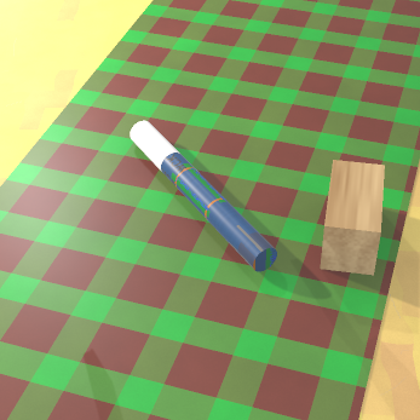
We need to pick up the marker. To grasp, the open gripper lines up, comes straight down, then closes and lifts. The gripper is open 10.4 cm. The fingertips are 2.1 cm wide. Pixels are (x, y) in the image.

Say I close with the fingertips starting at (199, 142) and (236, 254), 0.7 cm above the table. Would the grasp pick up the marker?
No
